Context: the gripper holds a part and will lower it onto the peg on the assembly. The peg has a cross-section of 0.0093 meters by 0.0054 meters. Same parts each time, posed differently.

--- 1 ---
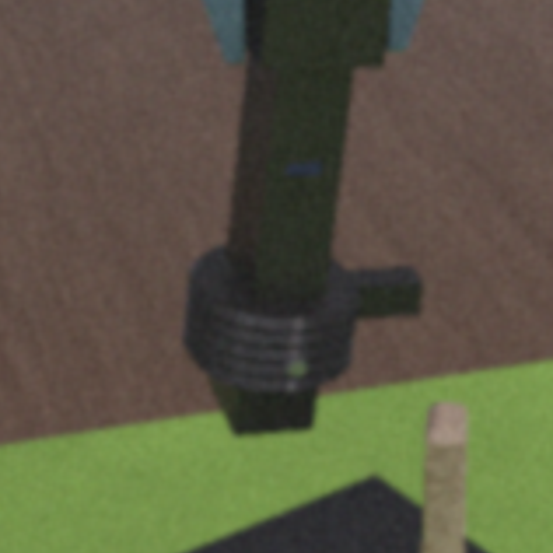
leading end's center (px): [260, 405]
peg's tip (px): [446, 415]
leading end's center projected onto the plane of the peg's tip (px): [260, 418]

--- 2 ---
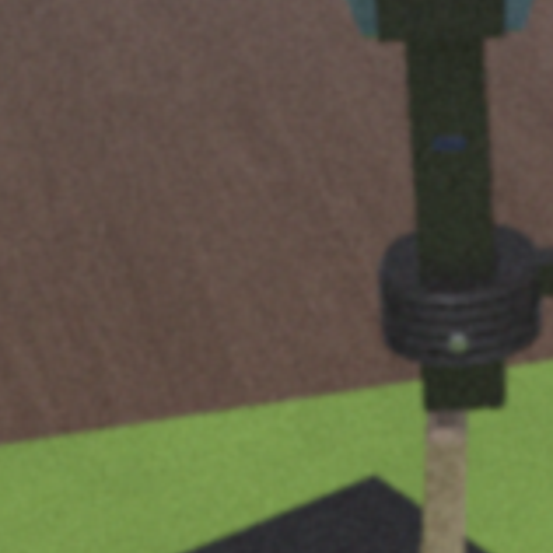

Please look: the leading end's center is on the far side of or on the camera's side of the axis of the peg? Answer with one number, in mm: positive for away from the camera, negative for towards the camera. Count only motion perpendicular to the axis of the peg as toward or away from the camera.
0
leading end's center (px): [466, 384]
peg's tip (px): [446, 415]
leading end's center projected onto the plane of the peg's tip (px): [465, 415]

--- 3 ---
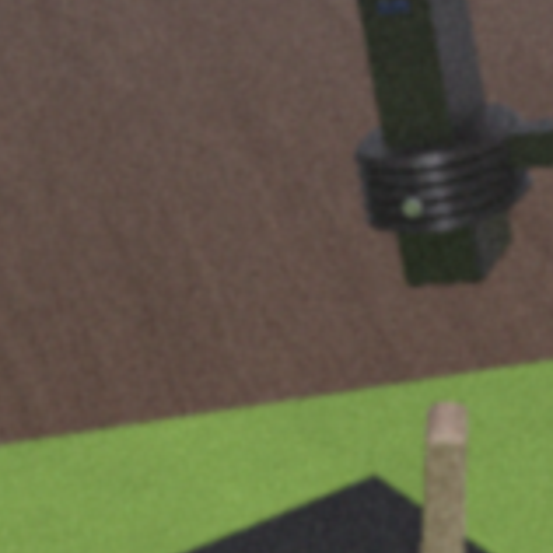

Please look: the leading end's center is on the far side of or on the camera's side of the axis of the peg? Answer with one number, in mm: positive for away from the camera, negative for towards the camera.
3
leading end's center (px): [460, 263]
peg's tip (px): [446, 415]
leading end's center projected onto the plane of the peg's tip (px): [457, 404]

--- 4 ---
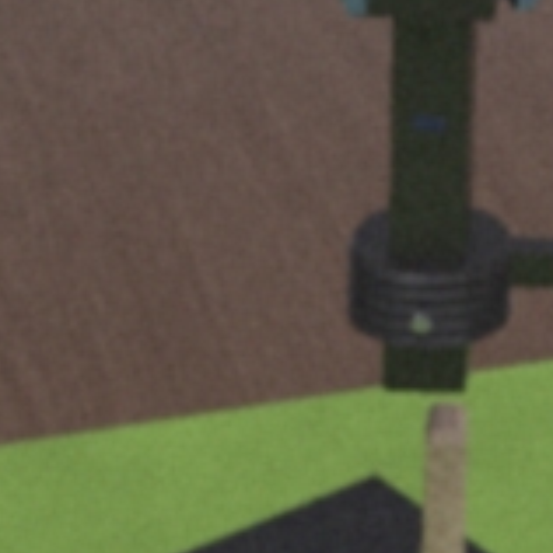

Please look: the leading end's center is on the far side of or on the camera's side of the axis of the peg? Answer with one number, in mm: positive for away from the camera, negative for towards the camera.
0
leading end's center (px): [428, 366]
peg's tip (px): [446, 415]
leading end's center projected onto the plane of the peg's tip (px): [427, 416]

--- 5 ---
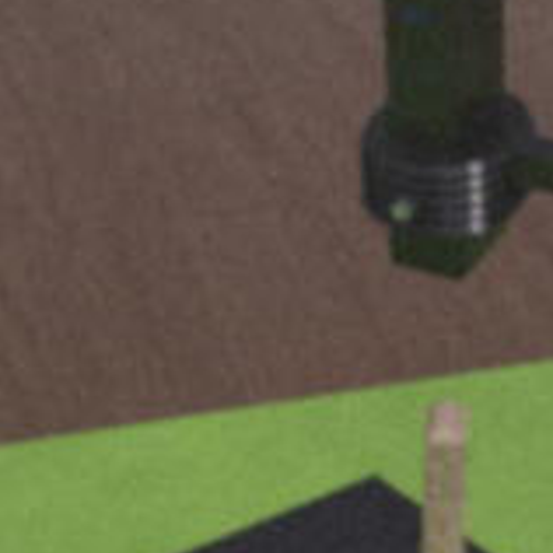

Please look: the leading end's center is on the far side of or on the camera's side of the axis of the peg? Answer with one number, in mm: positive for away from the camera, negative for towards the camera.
5
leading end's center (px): [450, 244]
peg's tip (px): [446, 415]
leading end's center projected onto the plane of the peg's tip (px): [447, 398]

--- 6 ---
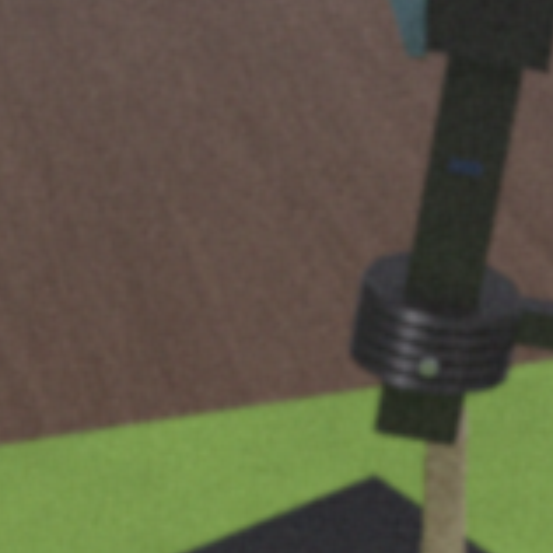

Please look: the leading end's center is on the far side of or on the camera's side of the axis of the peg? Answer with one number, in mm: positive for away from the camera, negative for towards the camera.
-4
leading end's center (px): [418, 416]
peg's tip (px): [446, 415]
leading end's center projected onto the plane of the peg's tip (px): [418, 430]

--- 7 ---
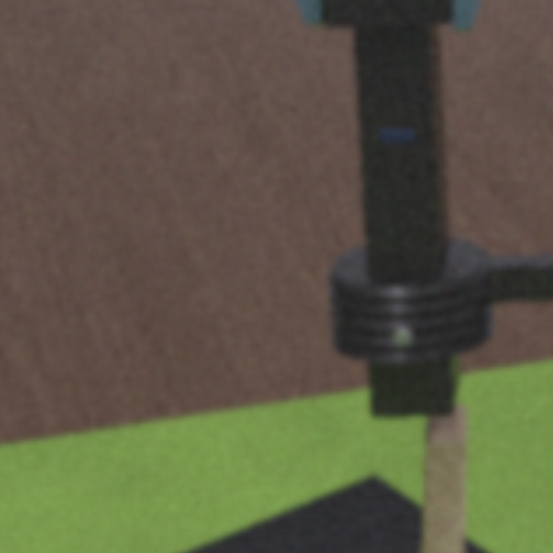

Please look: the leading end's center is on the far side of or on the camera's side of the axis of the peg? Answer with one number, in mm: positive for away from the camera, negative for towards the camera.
-2
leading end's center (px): [417, 397]
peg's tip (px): [446, 415]
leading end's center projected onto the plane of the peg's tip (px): [416, 421]

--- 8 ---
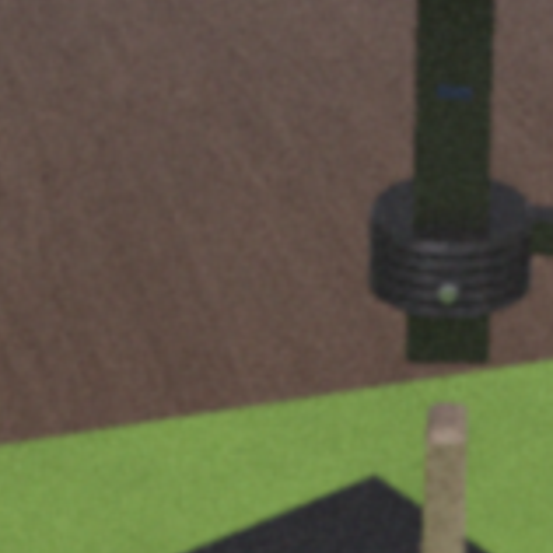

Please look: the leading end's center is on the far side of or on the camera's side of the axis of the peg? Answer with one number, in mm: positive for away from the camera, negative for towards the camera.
0
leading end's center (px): [448, 337]
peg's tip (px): [446, 415]
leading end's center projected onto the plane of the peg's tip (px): [446, 415]
